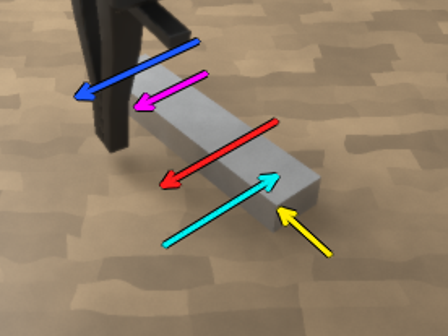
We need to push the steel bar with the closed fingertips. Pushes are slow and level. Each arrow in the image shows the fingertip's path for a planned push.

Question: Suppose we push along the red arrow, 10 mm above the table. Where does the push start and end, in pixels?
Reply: From [275, 121] to [163, 185]

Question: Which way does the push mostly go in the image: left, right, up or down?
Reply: left

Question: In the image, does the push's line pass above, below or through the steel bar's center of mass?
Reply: Below it

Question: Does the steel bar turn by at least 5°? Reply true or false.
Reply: true
